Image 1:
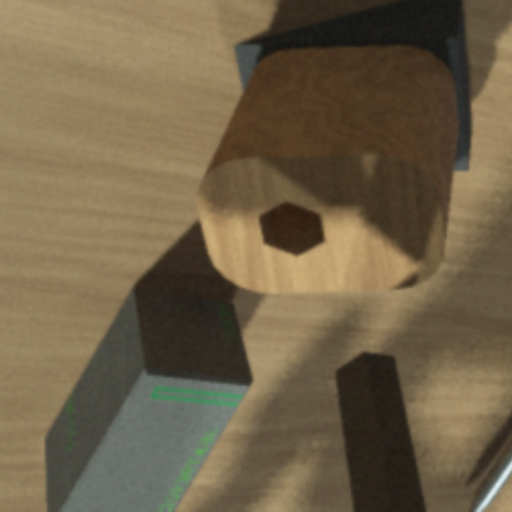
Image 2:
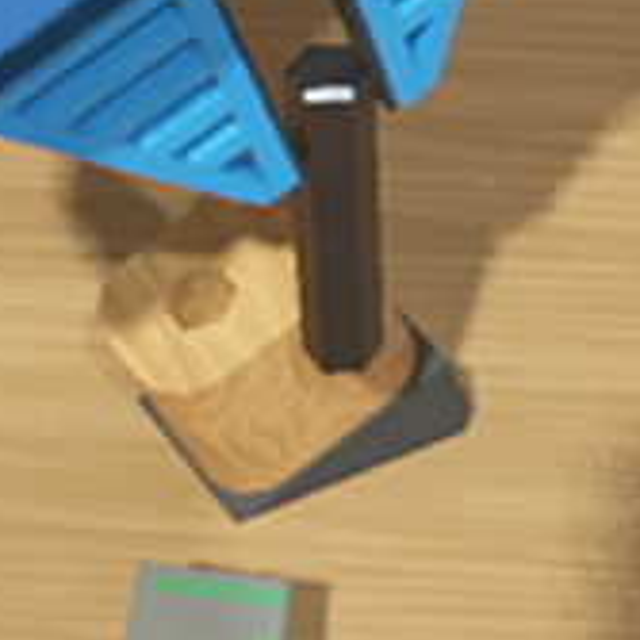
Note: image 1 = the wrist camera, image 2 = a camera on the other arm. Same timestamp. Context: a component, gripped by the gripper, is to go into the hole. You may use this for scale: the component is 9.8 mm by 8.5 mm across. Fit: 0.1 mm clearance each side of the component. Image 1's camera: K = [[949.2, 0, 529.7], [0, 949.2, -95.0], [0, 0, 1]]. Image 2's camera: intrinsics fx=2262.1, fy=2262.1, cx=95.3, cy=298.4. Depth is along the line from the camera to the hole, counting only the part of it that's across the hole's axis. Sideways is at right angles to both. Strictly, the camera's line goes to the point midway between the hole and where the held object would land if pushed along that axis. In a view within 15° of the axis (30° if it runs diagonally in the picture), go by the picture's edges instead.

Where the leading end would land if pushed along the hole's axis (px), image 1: (370, 345)
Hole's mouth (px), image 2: (200, 298)
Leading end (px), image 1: (365, 372)
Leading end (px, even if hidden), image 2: (343, 350)
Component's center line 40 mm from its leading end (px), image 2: (329, 98)
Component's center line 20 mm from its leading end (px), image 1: (387, 502)
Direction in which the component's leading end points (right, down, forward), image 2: [0.12, 0.68, 0.72]
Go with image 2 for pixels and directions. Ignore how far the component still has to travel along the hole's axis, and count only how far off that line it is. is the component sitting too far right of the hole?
yes
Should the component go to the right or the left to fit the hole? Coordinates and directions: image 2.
It should go to the left.
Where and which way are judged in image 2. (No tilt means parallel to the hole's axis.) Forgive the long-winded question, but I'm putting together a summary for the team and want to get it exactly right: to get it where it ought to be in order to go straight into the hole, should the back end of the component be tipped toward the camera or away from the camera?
Toward
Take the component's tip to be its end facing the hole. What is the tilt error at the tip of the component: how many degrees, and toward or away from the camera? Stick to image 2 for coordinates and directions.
3° toward the camera
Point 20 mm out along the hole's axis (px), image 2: (144, 210)
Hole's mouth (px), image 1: (292, 229)
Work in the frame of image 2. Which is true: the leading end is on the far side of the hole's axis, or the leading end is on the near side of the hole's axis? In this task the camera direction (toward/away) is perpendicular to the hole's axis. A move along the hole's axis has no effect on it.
Near side
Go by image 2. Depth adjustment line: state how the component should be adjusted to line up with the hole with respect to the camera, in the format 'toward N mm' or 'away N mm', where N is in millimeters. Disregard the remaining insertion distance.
away 21.4 mm
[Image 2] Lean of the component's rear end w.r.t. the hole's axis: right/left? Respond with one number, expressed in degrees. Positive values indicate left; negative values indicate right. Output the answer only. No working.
-17
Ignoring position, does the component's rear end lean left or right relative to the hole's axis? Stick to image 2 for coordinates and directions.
Right
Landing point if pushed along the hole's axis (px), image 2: (354, 370)
